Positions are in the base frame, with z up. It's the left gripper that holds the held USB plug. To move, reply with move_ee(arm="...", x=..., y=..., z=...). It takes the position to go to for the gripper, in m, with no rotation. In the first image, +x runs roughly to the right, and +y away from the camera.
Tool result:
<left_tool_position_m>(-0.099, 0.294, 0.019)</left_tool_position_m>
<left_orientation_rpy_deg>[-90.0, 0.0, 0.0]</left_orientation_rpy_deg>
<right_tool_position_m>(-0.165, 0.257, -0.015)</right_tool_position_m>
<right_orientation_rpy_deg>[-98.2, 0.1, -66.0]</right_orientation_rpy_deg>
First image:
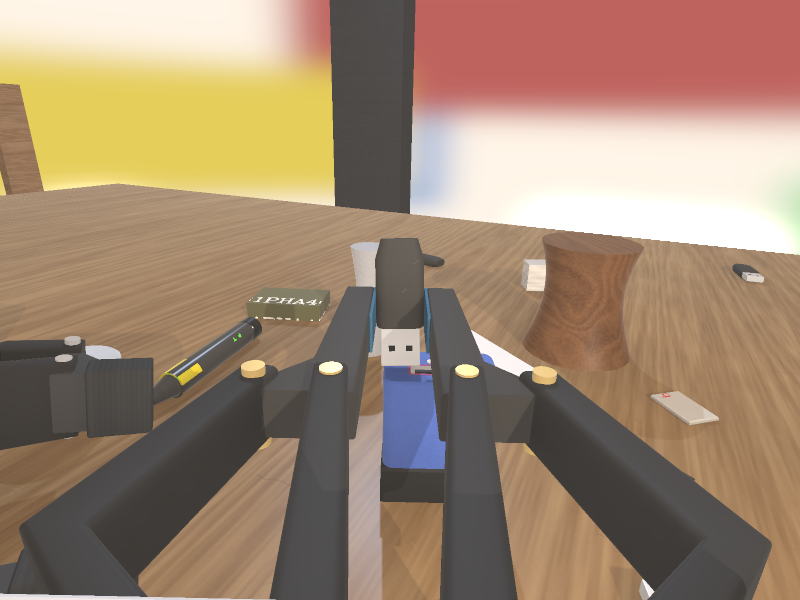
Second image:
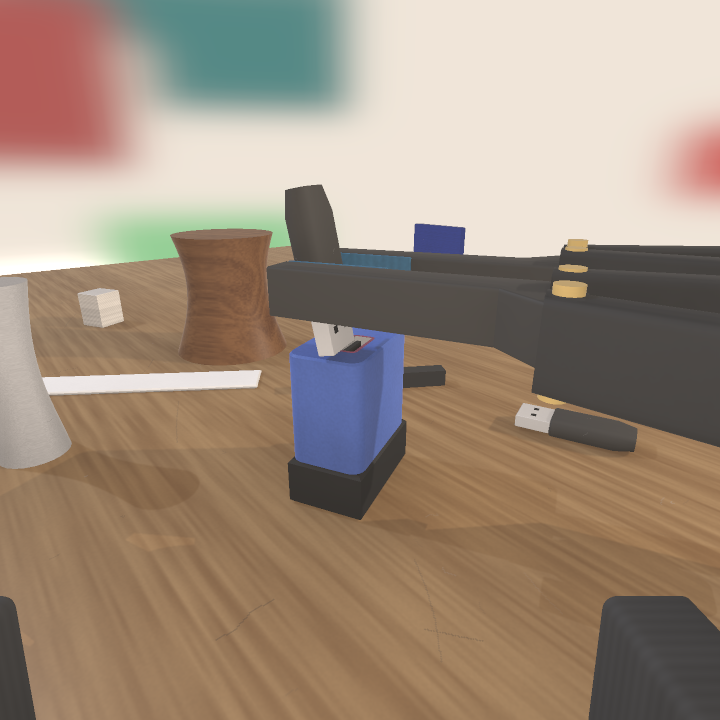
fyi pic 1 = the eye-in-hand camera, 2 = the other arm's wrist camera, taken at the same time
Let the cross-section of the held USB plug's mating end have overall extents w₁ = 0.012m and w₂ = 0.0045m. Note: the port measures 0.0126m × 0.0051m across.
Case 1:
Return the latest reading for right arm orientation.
[-98.2, 0.1, -66.0]
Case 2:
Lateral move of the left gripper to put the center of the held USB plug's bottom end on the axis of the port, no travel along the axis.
move_ee(arm="left", x=-0.090, y=0.294, z=0.019)
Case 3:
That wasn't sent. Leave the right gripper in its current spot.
move_ee(arm="right", x=-0.165, y=0.257, z=-0.015)
